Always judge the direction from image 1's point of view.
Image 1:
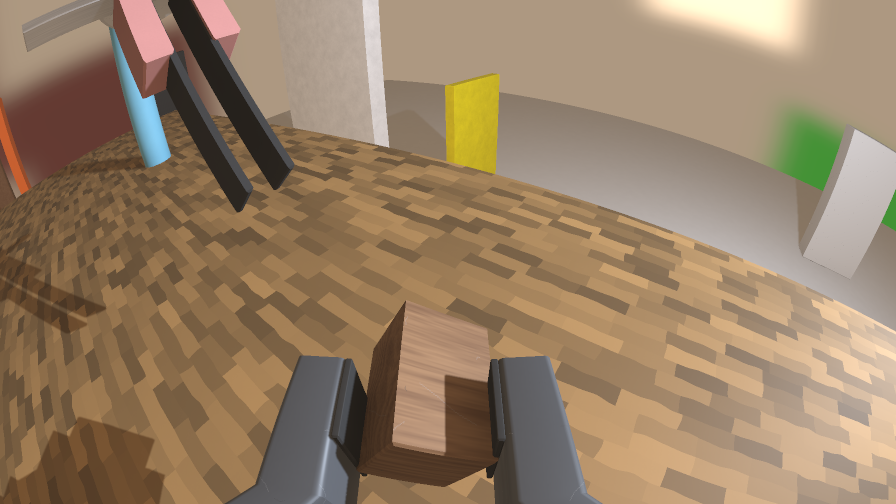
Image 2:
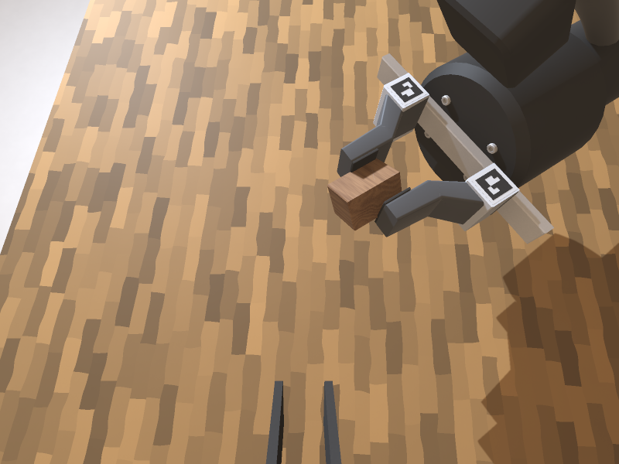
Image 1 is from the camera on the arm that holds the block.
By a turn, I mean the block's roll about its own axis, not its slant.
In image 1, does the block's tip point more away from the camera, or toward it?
Away
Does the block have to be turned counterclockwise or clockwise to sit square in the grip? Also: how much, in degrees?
Counterclockwise, 29°
